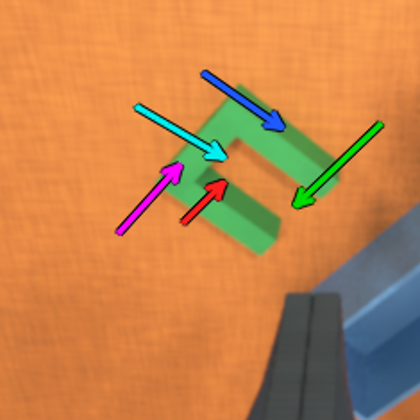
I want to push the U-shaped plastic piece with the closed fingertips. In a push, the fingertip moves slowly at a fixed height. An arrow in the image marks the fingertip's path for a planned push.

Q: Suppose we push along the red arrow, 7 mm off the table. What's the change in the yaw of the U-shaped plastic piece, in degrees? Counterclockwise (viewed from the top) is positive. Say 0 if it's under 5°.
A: 0
